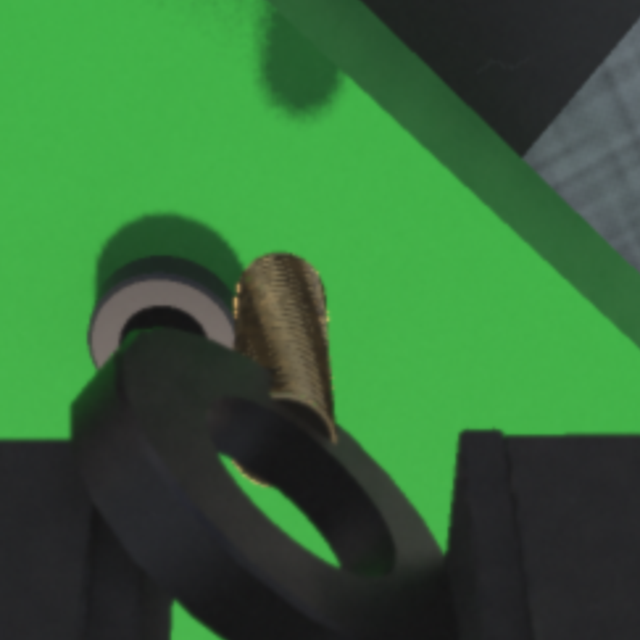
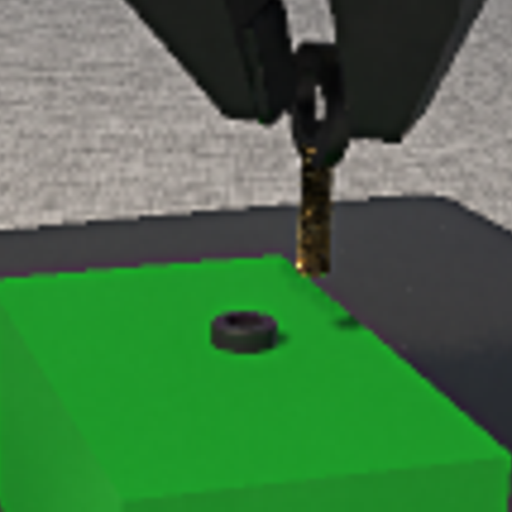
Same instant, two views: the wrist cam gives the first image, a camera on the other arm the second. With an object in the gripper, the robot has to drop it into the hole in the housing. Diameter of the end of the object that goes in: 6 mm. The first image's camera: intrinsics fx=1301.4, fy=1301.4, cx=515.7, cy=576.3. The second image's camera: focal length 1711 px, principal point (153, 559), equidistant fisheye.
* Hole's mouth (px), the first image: (164, 347)
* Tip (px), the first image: (281, 292)
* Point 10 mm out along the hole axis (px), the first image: (153, 405)
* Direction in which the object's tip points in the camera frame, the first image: [-0.15, -0.54, 0.83]
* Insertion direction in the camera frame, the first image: [-0.14, -0.55, 0.83]
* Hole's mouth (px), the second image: (244, 320)
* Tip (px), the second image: (312, 272)
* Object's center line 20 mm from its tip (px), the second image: (317, 159)
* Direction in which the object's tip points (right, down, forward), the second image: [-0.01, 0.89, 0.46]
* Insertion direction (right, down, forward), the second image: [0.00, 0.89, 0.46]
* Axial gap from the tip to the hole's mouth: 8 mm
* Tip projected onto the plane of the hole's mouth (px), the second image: (311, 318)
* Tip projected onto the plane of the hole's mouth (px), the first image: (282, 250)
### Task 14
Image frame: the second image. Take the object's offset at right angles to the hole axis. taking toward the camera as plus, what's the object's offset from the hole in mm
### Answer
-2 mm
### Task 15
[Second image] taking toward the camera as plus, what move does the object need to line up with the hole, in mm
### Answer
+2 mm
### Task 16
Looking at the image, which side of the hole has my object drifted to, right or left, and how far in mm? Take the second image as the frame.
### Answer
Right, 12 mm
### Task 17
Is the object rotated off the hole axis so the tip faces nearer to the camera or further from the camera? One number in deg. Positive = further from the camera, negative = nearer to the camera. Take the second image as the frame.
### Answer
0.0
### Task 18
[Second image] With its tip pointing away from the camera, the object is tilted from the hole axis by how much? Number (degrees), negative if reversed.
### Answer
0.0
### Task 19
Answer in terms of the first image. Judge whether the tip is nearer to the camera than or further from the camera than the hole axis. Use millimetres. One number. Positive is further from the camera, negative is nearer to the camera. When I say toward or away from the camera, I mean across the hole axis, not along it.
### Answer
-9
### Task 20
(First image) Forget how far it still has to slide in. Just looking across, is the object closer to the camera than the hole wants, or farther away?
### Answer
closer
